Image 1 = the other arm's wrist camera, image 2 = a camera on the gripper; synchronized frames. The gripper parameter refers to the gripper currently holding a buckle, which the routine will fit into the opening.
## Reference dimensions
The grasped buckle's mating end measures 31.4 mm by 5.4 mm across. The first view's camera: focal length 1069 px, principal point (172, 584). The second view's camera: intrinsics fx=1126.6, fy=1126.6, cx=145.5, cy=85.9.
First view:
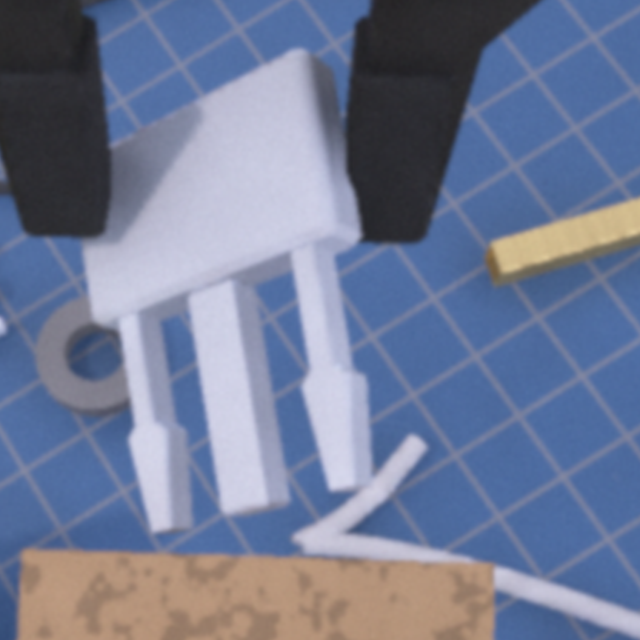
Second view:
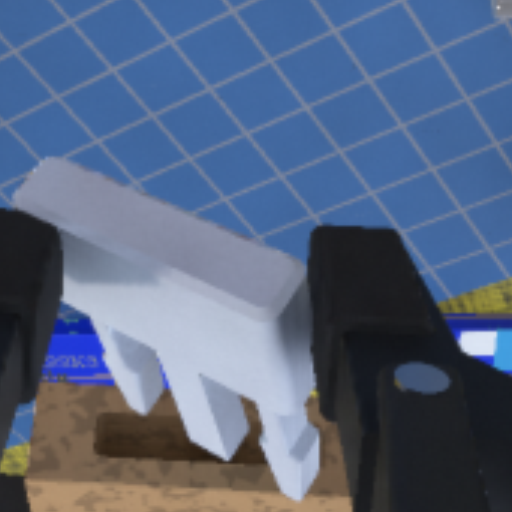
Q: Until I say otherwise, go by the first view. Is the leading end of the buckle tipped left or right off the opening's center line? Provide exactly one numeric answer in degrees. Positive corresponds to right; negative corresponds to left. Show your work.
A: Leading end at (257, 510)
30 mm back along its center line: (217, 266)
If it were straight, that would be at (265, 262)
The difference has a component of 47.6 px left
At about 8.31 px/mm, that's 47.6 / 8.31 = 5.7 mm
Its back end leans asin(5.7 / 30) = 11° that way, so its leading end points right
=> 11
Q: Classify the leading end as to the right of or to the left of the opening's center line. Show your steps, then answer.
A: Leading end at (257, 510), opening at (243, 559)
Gap along the axis ≈ 5.7 mm
Pushed straight in, it lands at (255, 558)
Its miss has a component of 11.6 px right
Scale that way ≈ 8.36 px/mm
Offset = 11.6 / 8.36 = 1.4 mm
=> Right
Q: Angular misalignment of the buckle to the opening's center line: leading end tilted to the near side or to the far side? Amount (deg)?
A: 0 degrees
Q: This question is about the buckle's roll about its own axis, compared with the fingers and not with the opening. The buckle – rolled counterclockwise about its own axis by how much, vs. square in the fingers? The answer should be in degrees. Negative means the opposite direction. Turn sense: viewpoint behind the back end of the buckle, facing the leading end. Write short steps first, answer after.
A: Across its leading end, its midline runs from (162, 533) to (364, 485)
Square in the fingers, that would run from (140, 530) to (375, 491)
So it's rolled about 31° clockwise
=> -31
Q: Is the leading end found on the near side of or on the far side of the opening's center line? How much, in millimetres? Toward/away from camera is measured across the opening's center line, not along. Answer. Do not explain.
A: Near side, 2.2 mm
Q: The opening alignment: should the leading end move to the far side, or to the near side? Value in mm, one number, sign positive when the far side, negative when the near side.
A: 2.2
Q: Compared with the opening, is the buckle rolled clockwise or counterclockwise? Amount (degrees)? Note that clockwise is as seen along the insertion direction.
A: Clockwise, 31 degrees
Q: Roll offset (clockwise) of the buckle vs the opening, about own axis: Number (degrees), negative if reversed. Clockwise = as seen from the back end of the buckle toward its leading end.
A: 31
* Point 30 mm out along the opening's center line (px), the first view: (252, 315)
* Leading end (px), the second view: (220, 436)
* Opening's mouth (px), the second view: (209, 439)
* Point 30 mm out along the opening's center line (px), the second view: (215, 328)
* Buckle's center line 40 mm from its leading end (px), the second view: (163, 271)
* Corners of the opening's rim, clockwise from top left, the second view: (97, 411), (324, 423), (326, 469), (92, 456)
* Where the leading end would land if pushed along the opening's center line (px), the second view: (219, 454)
